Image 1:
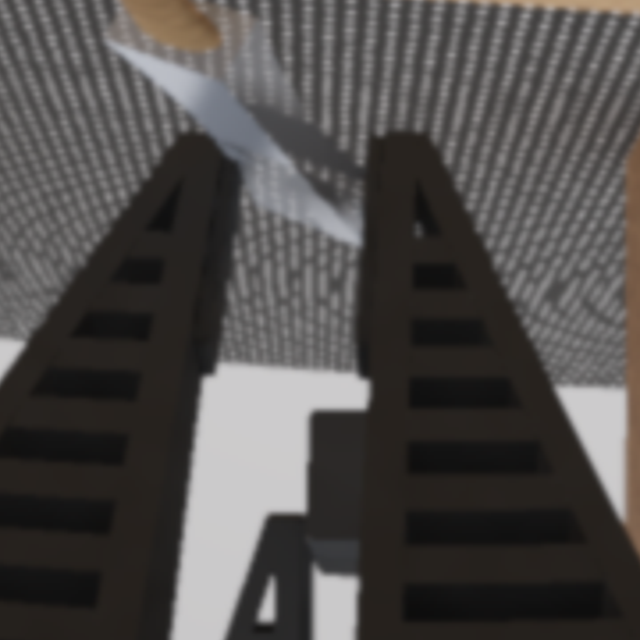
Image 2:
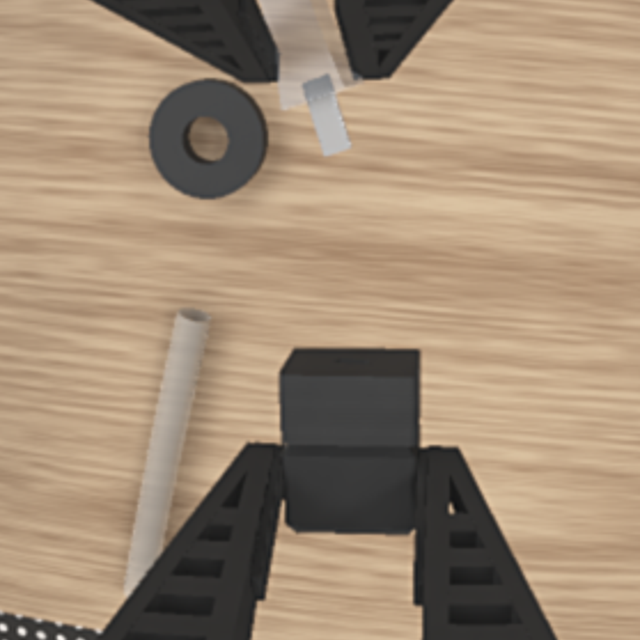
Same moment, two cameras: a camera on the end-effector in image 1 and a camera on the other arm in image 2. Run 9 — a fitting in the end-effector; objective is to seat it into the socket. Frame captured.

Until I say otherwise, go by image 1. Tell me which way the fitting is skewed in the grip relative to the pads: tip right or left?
right
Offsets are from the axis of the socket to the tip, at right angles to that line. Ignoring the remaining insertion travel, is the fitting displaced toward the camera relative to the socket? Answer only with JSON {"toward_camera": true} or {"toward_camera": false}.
{"toward_camera": false}
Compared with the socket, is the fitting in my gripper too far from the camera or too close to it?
It's too far from the camera.
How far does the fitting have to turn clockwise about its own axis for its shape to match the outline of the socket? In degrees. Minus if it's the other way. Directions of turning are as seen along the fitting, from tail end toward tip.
-27
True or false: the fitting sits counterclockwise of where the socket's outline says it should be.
False.
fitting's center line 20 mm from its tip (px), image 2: (301,28)
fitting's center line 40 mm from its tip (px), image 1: (181,32)
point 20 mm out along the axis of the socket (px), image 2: (350,220)
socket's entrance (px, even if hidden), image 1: (391,474)
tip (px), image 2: (340,151)
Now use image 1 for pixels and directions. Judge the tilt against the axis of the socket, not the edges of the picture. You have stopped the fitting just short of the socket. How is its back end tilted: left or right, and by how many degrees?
Left, 18°
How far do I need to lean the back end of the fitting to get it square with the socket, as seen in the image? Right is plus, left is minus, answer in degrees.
18°
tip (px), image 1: (355,236)
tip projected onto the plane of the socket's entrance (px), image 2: (341,332)
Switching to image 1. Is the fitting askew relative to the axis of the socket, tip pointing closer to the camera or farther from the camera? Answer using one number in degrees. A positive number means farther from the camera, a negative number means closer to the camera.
-3
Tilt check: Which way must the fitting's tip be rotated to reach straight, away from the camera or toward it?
The tip must be rotated 3° away from the camera.
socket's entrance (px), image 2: (352,361)
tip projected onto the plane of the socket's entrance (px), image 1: (364,331)
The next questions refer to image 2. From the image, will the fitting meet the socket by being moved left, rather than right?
No
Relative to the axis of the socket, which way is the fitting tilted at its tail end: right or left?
left
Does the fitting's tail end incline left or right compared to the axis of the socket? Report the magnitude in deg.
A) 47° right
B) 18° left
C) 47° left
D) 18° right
B
